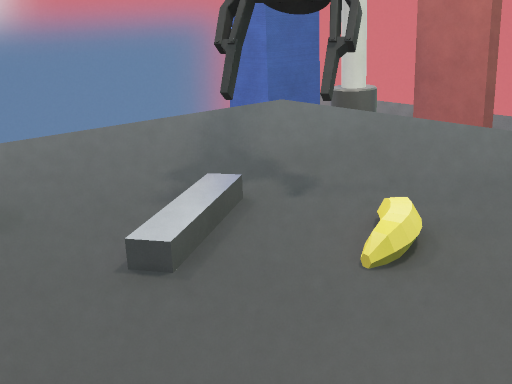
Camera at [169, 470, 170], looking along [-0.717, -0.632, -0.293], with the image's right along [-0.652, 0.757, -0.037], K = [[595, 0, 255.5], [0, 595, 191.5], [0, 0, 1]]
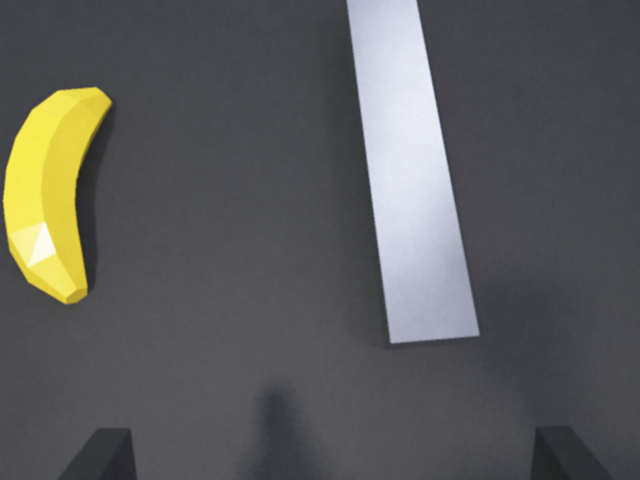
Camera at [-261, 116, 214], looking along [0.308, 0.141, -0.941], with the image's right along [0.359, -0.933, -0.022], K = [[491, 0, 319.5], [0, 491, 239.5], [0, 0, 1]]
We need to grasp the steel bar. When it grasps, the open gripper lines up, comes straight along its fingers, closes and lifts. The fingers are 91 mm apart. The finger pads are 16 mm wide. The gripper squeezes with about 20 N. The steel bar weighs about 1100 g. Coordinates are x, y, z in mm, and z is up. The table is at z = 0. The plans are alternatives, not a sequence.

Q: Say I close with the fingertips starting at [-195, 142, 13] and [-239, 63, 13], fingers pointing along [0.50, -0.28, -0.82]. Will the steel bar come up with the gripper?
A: No.

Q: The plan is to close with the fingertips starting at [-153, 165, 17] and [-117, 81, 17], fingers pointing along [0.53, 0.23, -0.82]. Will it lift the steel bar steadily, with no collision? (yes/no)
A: yes

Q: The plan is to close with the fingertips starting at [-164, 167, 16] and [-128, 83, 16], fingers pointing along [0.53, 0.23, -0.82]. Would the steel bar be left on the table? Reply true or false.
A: false

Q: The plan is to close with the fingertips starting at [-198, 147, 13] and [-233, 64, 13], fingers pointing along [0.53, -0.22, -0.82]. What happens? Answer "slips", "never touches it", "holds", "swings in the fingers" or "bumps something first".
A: slips

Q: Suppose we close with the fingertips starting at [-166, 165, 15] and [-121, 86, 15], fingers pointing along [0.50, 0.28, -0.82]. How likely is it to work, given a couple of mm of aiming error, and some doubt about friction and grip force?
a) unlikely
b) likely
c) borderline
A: b

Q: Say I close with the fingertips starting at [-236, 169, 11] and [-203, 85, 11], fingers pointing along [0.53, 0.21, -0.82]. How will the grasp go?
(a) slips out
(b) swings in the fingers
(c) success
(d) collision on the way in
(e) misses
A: d

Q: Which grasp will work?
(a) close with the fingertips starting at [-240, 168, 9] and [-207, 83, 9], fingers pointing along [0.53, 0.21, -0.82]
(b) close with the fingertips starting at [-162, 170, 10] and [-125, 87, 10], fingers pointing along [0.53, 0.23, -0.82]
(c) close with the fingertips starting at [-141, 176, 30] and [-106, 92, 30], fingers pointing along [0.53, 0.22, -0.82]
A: (b)

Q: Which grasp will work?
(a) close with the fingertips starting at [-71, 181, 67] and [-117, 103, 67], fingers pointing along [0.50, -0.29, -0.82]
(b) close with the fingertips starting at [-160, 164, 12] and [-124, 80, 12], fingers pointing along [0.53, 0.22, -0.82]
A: (b)
